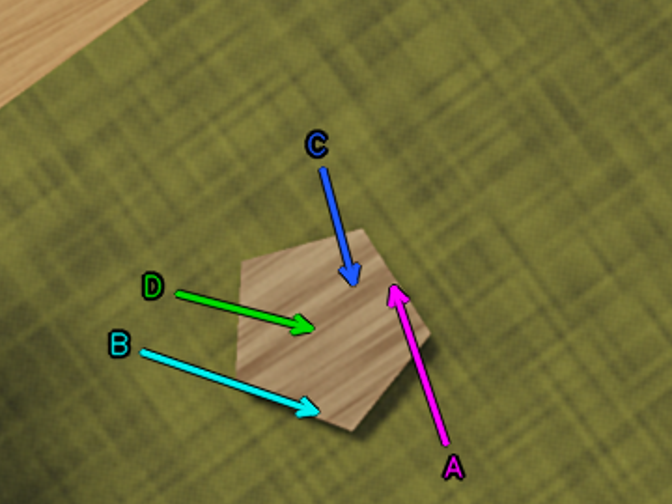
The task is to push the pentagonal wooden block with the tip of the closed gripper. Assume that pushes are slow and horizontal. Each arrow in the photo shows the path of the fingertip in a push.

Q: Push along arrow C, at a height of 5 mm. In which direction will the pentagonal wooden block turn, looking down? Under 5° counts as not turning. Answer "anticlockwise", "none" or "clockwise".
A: clockwise
